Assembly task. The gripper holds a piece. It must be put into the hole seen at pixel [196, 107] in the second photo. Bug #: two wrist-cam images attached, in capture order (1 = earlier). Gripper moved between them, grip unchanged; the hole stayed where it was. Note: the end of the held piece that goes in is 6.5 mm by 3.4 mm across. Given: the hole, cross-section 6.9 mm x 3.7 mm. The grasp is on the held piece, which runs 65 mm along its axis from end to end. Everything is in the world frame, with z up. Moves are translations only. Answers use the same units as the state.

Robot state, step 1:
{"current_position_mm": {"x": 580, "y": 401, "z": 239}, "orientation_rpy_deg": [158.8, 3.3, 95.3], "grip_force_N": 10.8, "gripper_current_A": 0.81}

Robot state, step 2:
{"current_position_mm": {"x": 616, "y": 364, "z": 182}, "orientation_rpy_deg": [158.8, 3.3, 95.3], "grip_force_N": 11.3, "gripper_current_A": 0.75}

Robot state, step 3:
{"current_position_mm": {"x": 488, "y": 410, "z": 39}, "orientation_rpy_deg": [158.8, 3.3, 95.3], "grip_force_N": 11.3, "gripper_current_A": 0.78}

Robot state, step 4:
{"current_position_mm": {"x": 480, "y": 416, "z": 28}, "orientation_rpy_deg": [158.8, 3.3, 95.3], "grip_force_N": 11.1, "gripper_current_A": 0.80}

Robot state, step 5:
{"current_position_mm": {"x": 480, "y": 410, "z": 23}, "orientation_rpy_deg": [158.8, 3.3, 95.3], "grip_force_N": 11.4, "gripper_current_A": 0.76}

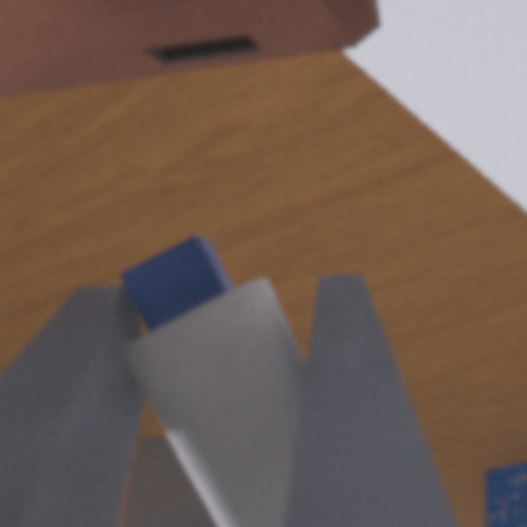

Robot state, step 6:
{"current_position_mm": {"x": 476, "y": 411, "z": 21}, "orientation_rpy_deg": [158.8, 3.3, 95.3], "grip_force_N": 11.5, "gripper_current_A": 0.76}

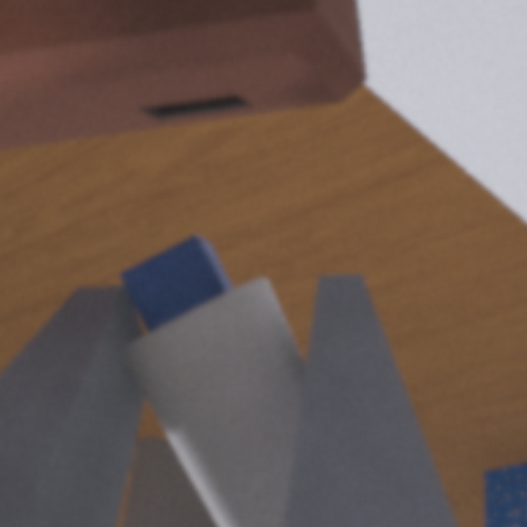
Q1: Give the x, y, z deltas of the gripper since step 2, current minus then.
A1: {"x": -140, "y": 47, "z": -161}
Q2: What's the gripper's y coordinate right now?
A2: 411 mm
